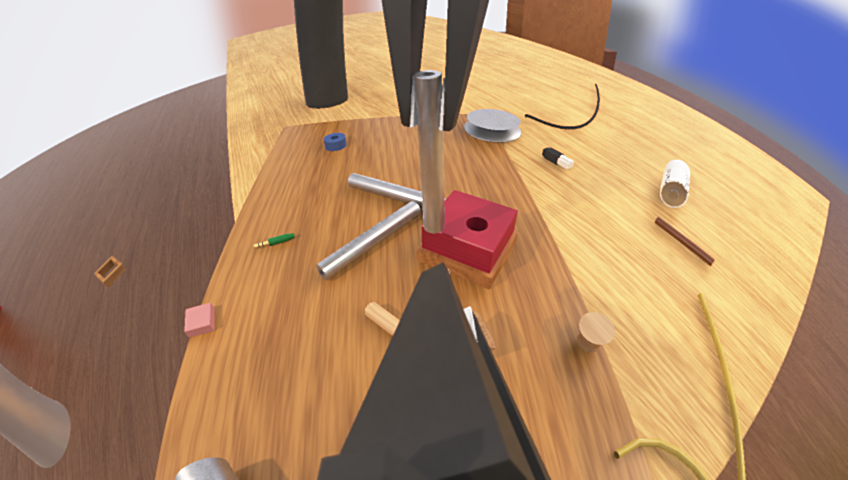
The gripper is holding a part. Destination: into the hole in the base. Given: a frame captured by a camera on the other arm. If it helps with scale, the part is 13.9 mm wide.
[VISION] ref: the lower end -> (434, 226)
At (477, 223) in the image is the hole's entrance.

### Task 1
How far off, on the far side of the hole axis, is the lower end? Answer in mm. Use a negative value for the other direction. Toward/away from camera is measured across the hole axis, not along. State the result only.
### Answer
-18.3
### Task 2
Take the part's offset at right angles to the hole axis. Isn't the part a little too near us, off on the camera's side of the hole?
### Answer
Yes
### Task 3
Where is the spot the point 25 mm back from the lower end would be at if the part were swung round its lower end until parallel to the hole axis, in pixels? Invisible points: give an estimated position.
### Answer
(434, 194)
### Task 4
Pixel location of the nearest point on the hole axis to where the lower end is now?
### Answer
(478, 212)
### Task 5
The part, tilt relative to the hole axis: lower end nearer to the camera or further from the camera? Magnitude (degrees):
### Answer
2 deg further
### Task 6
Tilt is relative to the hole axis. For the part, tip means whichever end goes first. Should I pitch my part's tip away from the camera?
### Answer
No.
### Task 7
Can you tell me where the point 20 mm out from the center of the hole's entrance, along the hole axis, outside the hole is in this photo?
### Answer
(479, 201)
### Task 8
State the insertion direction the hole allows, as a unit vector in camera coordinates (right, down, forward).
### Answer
[0.01, 0.74, 0.67]
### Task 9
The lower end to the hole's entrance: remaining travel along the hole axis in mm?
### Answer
10.6 mm
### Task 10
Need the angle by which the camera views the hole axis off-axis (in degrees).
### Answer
51
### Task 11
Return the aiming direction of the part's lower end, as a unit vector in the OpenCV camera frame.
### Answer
[0.05, 0.72, 0.69]
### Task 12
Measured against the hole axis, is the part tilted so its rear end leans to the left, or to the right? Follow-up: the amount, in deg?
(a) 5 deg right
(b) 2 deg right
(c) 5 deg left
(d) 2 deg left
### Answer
d
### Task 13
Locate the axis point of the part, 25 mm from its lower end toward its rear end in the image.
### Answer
(433, 195)
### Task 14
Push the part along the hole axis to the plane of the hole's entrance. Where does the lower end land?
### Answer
(434, 238)
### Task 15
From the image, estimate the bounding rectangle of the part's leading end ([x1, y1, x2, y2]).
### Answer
[423, 219, 444, 233]
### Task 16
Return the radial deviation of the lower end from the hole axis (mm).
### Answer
34.2
